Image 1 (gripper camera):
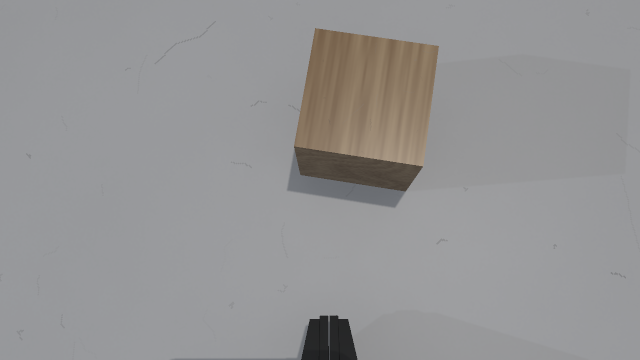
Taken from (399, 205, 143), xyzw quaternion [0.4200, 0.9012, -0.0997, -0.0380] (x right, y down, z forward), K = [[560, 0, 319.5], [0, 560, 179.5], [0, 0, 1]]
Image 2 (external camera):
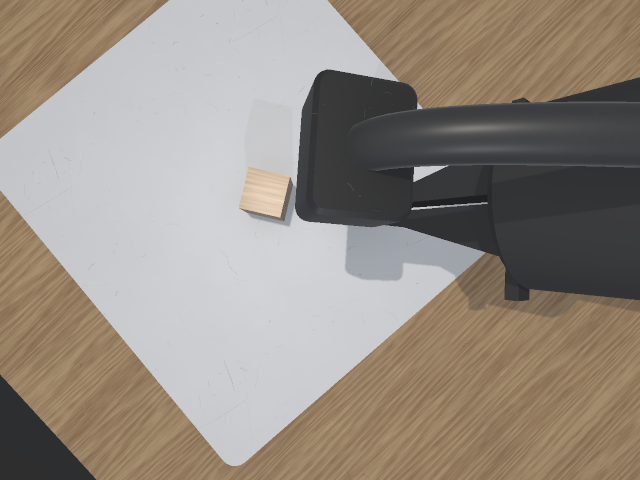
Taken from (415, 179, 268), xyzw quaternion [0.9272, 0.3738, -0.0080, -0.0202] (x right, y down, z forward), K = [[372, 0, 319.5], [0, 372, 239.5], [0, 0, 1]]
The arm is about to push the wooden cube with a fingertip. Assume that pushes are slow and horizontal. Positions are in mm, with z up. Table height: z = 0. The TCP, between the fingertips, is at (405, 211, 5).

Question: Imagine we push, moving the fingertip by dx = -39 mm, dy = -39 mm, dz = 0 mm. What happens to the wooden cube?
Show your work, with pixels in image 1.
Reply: The push goes from (329, 337) to (309, 116).
In image 1, it goes mostly up.
The center of mass is at (363, 115). Projected to the push's height, it's at (361, 126).
The push's line passes left of the center of mass.
Pushing up, left of the center of mass, turns it clockwise.
Answer: It slides, and turns clockwise by about 45° (seen from above).

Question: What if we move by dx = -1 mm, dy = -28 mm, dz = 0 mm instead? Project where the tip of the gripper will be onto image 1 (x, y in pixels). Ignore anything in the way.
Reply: (245, 256)

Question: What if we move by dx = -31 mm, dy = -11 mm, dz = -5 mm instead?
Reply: (375, 212)
